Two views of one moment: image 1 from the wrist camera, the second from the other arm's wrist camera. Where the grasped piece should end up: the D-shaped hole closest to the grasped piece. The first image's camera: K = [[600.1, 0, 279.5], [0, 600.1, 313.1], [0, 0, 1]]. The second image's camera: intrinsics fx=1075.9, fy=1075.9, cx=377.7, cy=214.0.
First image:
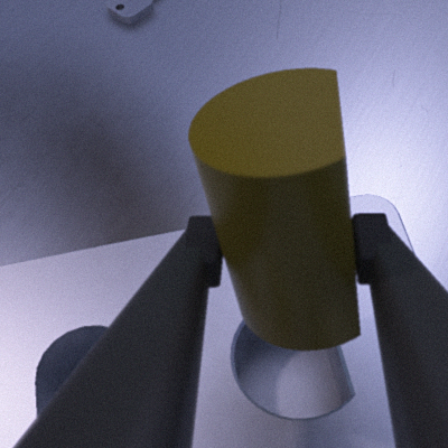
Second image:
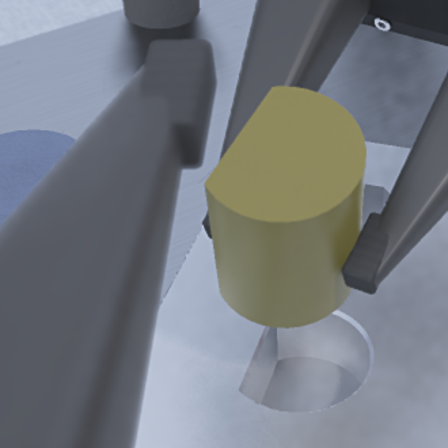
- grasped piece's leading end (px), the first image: (312, 291)
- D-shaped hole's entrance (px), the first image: (299, 353)
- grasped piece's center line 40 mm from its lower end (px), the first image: (289, 146)
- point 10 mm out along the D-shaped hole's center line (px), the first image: (300, 339)
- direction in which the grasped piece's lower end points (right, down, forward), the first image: [0.15, 0.66, 0.74]
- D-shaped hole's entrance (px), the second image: (300, 355)
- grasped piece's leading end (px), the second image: (285, 263)
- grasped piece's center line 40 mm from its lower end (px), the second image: (282, 168)
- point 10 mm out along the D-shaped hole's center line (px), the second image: (299, 328)
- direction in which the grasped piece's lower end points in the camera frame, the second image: [-0.05, 0.55, 0.83]
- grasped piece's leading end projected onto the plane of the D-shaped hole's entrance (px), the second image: (288, 356)
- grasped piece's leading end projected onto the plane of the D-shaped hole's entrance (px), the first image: (308, 347)

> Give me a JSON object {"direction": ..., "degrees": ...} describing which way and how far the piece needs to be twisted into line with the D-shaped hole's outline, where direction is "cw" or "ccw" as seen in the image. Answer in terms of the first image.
{"direction": "ccw", "degrees": 12.4}

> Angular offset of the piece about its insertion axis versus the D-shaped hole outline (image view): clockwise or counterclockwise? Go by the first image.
clockwise

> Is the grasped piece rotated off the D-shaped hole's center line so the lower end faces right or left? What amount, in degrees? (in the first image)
right, 9.2 degrees

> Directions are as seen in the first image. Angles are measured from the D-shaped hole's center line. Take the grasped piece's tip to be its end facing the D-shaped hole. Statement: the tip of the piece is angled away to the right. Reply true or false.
true

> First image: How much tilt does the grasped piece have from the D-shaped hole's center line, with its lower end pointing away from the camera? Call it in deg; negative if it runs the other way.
-14.2

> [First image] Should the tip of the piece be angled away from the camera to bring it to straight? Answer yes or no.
yes

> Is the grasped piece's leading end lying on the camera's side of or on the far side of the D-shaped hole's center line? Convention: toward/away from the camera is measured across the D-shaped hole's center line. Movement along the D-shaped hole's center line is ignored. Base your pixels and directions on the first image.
far side

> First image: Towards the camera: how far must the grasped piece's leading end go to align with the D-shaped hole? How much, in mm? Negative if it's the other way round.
2.1
